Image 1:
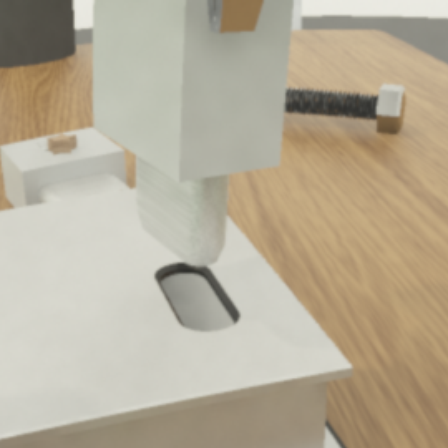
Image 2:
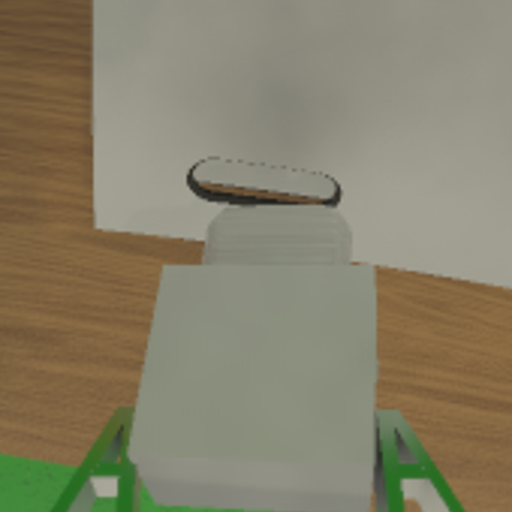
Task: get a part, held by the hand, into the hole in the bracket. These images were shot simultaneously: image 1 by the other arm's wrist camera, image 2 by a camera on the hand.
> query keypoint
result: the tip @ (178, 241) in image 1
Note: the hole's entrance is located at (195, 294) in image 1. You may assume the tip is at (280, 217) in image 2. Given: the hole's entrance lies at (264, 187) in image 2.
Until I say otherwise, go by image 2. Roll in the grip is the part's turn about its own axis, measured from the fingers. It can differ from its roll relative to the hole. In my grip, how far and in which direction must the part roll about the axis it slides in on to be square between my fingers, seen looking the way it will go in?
8° clockwise

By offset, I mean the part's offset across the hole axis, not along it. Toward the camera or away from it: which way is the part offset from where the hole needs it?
Toward

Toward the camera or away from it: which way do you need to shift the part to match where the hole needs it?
Away

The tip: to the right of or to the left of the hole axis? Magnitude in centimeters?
right, 0.30 cm

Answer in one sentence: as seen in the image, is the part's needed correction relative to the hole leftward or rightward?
Its needed correction is leftward.

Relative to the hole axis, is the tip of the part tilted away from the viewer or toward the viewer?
toward

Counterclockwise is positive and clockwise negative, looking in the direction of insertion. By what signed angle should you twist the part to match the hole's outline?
-14°

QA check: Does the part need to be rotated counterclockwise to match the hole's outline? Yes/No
No
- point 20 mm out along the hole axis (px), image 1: (190, 193)
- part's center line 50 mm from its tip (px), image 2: (256, 473)
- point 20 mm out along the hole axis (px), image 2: (261, 263)
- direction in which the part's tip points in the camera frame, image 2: [0.12, -0.87, 0.47]
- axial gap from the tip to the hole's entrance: 0.98 cm
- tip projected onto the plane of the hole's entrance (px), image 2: (280, 181)
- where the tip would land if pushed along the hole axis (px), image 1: (181, 289)

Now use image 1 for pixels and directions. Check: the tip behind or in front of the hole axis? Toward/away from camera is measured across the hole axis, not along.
behind

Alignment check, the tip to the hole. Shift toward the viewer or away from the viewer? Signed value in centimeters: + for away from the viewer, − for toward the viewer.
-0.23
